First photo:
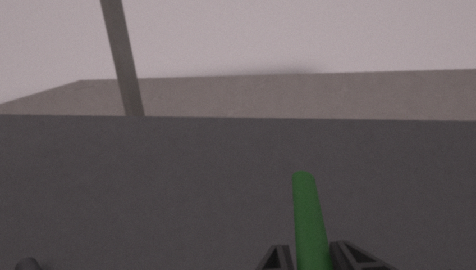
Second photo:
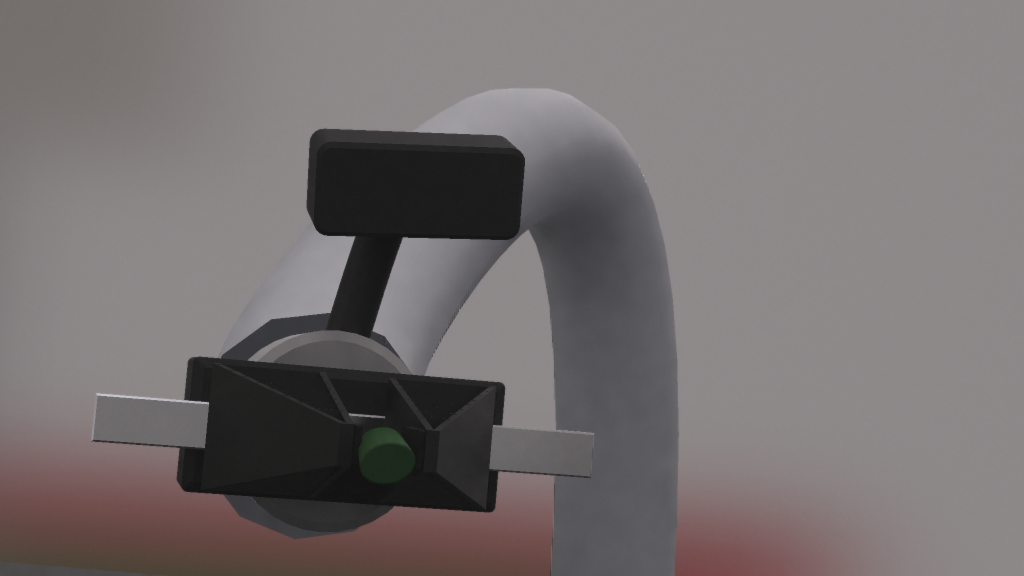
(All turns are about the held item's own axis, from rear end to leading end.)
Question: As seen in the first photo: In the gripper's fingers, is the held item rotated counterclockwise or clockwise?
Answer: Clockwise
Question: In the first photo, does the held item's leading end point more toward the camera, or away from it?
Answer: Away
